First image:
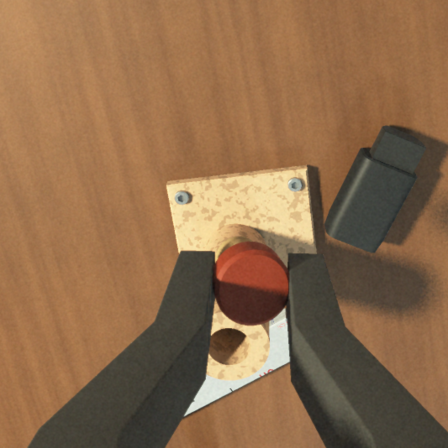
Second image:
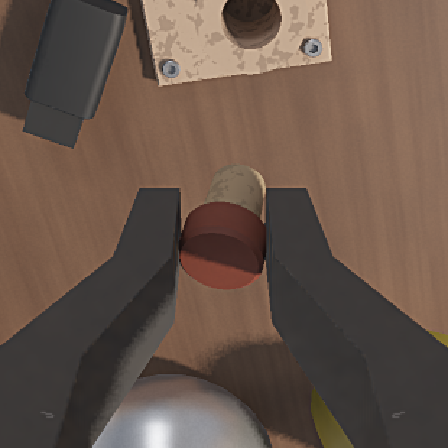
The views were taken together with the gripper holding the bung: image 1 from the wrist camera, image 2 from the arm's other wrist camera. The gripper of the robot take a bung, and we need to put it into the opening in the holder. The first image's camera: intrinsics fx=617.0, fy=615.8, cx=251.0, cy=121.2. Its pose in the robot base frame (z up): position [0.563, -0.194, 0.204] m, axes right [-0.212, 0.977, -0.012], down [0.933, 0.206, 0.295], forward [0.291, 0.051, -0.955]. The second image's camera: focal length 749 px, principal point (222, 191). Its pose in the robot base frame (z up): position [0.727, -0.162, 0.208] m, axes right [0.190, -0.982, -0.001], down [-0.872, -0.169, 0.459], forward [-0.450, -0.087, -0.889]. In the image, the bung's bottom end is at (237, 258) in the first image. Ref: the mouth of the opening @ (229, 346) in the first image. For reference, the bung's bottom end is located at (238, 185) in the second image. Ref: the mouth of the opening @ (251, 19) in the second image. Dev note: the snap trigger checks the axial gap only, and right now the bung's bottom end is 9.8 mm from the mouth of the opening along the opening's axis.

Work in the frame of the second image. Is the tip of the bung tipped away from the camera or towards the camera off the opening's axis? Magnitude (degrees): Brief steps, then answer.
Tip at (238, 185)
20 mm back along its center line: (223, 243)
If it were straight, that would be at (240, 227)
The difference has a component of 16.8 px away from the camera
At about 4.01 px/mm, that's 16.8 / 4.01 = 4.2 mm
Its tail end leans asin(4.2 / 20) = 12° that way, so its tip points towards the camera
Answer: towards, 12°
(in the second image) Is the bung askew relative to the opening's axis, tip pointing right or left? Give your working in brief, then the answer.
Tip at (238, 185)
20 mm back along its center line: (223, 243)
If it were straight, that would be at (240, 227)
The difference has a component of 18.4 px left
At about 4.66 px/mm, that's 18.4 / 4.66 = 3.9 mm
Its tail end leans asin(3.9 / 20) = 11° that way, so its tip points right
Answer: right
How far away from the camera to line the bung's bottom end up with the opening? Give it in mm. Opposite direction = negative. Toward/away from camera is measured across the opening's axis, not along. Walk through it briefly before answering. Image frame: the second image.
The second image: tip at (238, 185), opening at (251, 19)
The first image: tip at (237, 258), opening at (229, 346)
Let g be the gap along the axis, d the offset away from the second image's camera, and s the offset to the right in the second image
s ≈ -5.5 mm
In the second image it looks 37.5 mm out along the axis: 0.25 g + 0.97 d + 0.06 s = 37.5
In the first image it looks -23.4 mm out along the axis: 0.61 g - 0.79 d + 0.1 s = -23.4
Solving: g = 9.8 mm, d = 36.5 mm
Answer: -36.5
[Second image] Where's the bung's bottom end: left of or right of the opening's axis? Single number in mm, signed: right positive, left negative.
-5.5
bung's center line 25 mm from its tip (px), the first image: (253, 288)
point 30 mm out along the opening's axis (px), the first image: (223, 418)
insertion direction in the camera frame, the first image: [0.01, -0.30, 0.96]
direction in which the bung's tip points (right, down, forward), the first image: [-0.17, -0.07, 0.98]
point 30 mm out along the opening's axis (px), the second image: (256, 59)
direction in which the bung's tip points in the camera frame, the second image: [0.18, -0.64, 0.75]
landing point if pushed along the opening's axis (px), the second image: (238, 167)
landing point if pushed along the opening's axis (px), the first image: (239, 241)
